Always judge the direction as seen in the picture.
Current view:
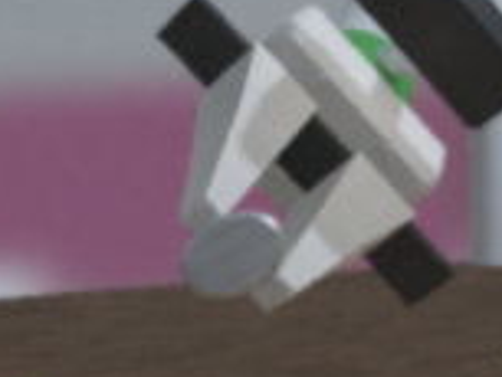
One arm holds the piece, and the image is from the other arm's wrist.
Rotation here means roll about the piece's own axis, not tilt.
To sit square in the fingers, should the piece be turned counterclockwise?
Yes
